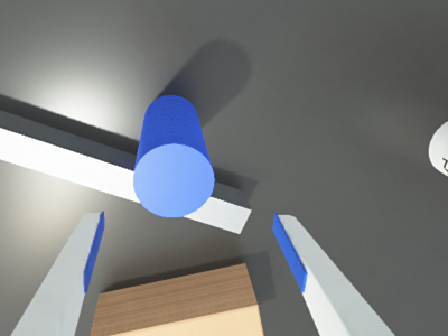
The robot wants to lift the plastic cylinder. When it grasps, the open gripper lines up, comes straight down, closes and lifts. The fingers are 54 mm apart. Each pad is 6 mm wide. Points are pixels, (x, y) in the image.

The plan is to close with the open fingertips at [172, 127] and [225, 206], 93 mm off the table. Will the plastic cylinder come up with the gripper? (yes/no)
no
